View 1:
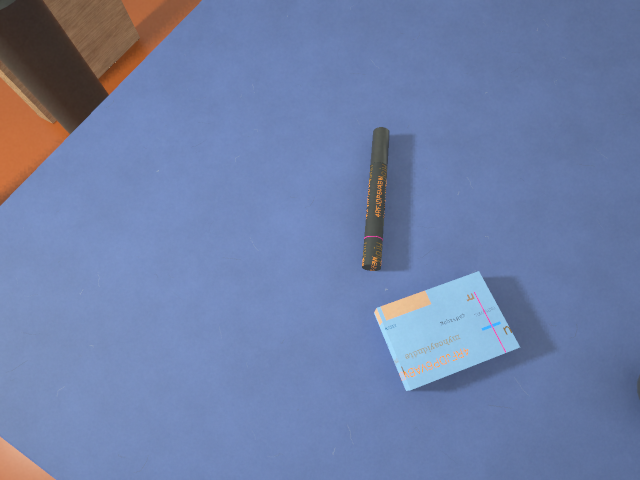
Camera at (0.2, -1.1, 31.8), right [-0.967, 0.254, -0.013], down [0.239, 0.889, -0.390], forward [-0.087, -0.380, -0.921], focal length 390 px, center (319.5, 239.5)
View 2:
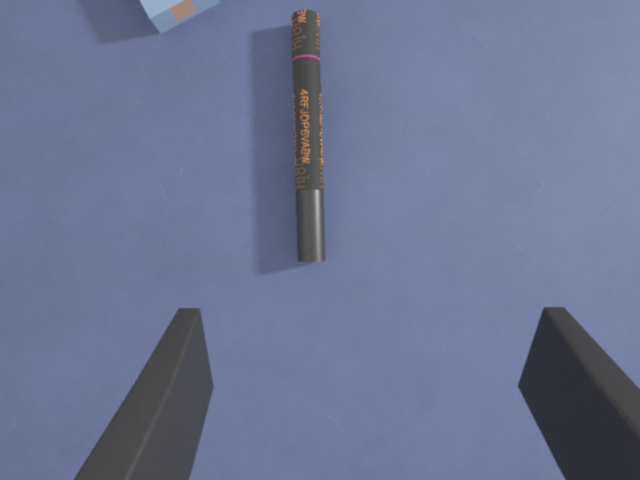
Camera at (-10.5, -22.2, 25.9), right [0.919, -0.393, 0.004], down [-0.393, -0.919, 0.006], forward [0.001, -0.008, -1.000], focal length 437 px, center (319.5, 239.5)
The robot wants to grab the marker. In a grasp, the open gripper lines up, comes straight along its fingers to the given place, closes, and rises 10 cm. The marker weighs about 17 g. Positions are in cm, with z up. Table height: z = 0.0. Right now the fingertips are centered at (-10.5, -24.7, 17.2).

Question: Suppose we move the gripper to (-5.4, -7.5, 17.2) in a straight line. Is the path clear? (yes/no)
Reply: yes
